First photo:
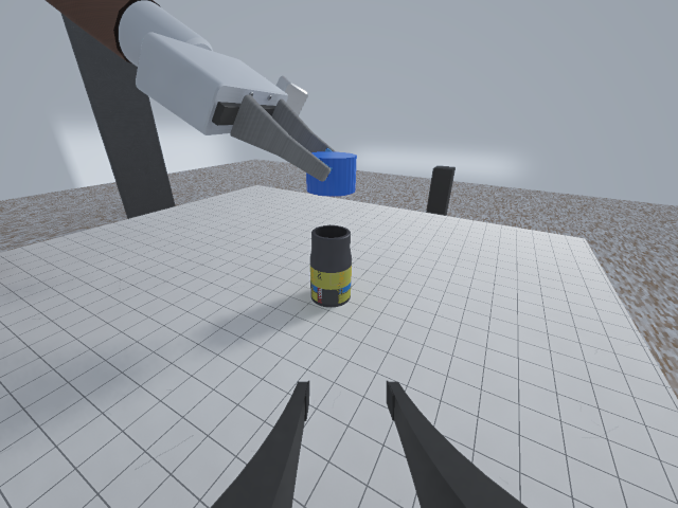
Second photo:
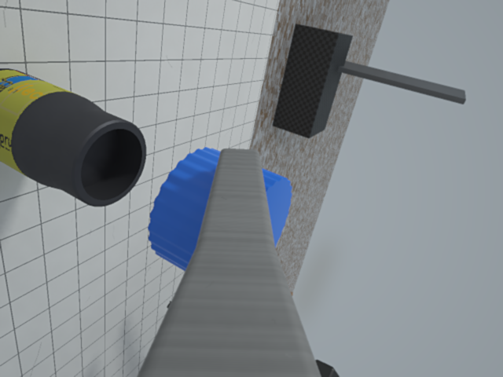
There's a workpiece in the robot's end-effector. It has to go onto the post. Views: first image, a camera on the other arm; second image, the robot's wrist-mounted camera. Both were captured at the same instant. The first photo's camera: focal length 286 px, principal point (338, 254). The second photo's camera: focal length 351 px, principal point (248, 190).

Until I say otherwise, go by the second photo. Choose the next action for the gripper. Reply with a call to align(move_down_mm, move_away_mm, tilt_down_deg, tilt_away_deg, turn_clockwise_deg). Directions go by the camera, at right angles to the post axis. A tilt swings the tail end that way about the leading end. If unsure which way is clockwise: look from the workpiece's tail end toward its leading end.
align(-0.2, 0.0, 0, 0, 0)
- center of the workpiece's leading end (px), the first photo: (331, 190)
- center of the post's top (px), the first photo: (331, 231)
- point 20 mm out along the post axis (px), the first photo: (331, 212)
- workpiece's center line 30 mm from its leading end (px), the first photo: (331, 156)
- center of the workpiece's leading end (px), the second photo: (190, 203)
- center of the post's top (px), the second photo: (114, 165)
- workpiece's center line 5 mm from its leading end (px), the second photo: (201, 208)
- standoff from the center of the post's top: 42 mm
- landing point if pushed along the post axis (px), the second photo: (114, 165)
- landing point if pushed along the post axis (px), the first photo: (330, 231)
